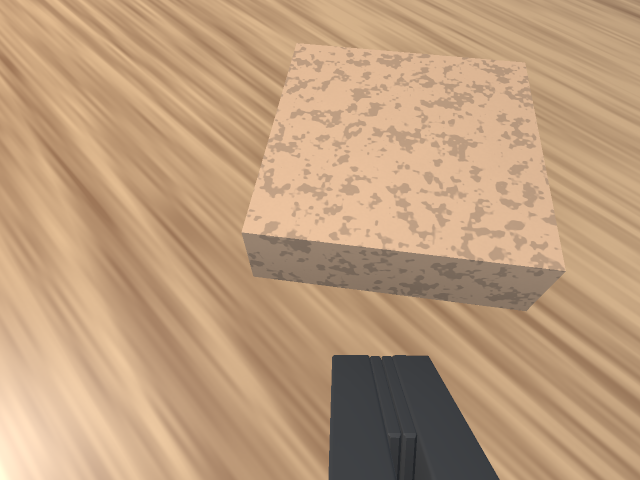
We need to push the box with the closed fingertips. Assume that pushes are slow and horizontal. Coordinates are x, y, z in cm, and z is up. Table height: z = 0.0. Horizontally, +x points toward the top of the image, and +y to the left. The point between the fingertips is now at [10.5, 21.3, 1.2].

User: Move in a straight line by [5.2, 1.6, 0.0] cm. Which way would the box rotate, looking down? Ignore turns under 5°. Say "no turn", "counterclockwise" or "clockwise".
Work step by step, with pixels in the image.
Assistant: The push goes from [379, 401] to [311, 219].
In the image, it goes mostly up.
The center of mass is at [398, 162].
The push's line passes left of the center of mass.
Pushing up, left of the center of mass, turns it clockwise.
Answer: clockwise
